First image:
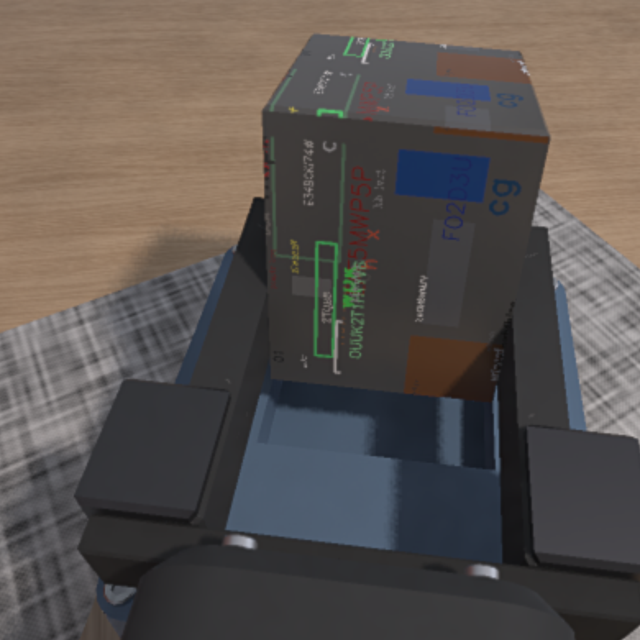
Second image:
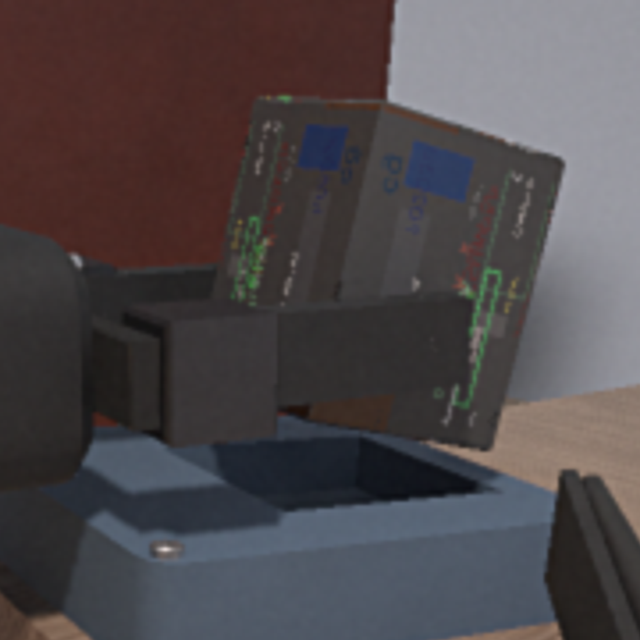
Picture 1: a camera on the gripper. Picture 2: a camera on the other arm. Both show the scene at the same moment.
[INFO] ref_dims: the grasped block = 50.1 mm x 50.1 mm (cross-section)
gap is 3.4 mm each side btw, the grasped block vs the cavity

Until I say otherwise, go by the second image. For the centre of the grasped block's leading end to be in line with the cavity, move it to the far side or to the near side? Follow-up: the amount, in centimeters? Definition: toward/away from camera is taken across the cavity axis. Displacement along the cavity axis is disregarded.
near side, 0.1 cm
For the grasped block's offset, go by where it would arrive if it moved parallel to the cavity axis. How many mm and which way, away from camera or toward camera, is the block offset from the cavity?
1 mm away from the camera.
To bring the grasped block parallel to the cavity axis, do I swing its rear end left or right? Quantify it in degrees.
left, 9°
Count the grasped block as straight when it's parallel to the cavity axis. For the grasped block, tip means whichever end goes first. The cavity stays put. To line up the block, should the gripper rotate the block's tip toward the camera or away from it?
Rotate the tip 6° away from the camera.
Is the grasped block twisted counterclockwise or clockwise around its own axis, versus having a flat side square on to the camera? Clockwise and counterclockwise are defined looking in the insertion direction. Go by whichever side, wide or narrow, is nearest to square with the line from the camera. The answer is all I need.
counterclockwise
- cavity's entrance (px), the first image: (385, 359)
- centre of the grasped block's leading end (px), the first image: (388, 323)
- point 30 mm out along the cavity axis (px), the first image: (393, 282)
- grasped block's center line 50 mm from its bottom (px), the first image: (405, 143)
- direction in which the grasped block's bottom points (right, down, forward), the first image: [-0.06, 0.84, 0.54]
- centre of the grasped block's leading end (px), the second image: (338, 414)
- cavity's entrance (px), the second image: (326, 469)
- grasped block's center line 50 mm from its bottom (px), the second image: (390, 195)
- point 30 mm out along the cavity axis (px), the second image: (337, 339)
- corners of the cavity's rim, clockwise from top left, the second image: (161, 447), (360, 435), (503, 491), (284, 512)
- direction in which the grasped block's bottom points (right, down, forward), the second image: [-0.22, 0.96, 0.16]
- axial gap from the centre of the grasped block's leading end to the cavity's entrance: 1.3 cm
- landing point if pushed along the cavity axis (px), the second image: (334, 468)
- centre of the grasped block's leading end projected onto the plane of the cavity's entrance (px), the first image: (386, 353)
